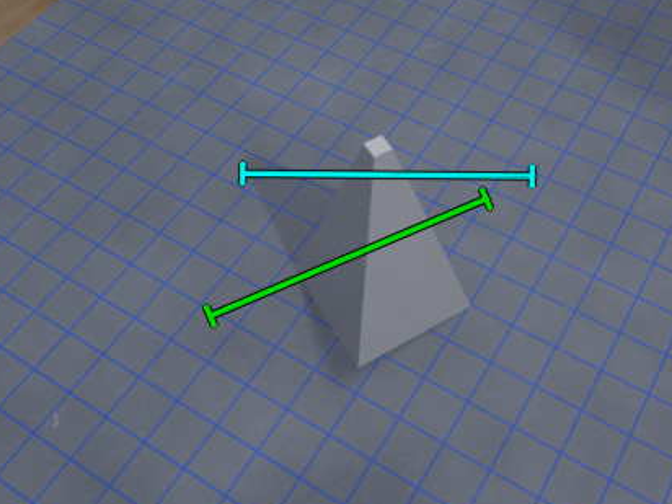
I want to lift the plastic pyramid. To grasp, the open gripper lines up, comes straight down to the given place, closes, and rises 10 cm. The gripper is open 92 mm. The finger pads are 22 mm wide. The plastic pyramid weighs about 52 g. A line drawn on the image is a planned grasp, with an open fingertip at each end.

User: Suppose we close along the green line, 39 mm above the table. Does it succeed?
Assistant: Yes.
